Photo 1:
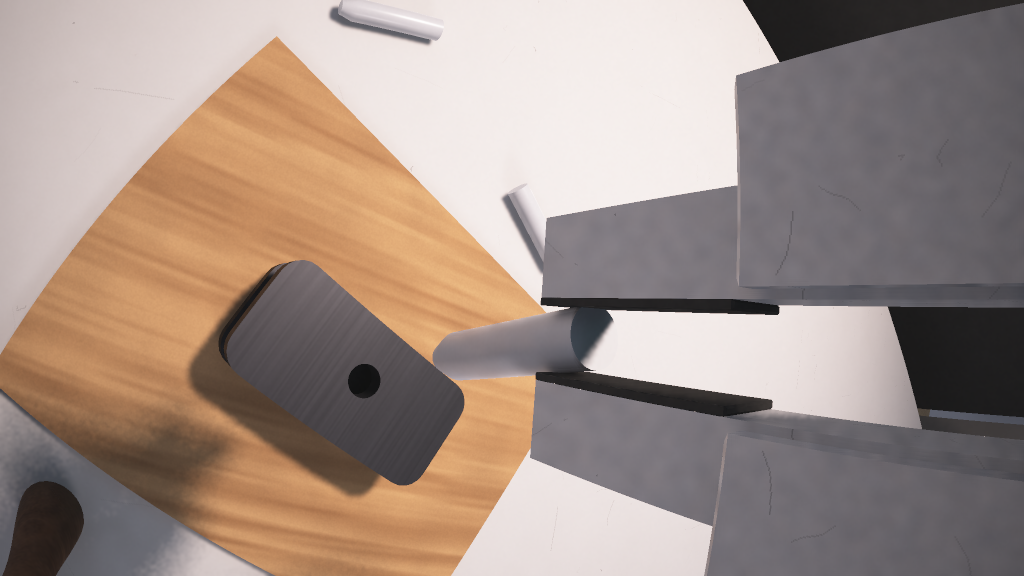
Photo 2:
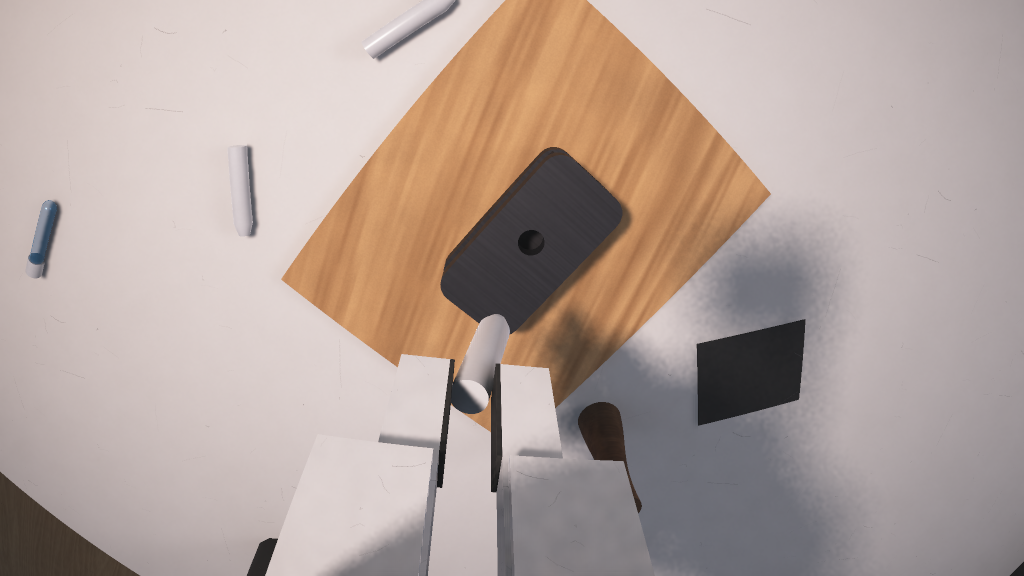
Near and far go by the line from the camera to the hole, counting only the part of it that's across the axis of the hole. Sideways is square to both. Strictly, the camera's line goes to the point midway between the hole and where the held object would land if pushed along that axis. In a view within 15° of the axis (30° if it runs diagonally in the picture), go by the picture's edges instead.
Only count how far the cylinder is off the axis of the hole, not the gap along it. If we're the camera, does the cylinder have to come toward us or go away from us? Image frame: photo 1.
away from us

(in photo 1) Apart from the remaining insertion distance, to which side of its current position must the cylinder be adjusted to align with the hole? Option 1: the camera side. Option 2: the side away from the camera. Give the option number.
2

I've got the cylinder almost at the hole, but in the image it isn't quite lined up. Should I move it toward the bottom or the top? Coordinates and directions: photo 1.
bottom

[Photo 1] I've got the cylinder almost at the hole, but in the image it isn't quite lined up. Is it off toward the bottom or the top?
top

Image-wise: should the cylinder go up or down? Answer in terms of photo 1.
Down

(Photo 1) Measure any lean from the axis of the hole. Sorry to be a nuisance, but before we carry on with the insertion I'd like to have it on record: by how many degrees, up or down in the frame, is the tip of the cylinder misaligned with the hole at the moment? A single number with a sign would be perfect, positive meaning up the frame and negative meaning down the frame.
-9°

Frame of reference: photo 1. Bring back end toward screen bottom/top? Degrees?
Toward screen bottom, 9°
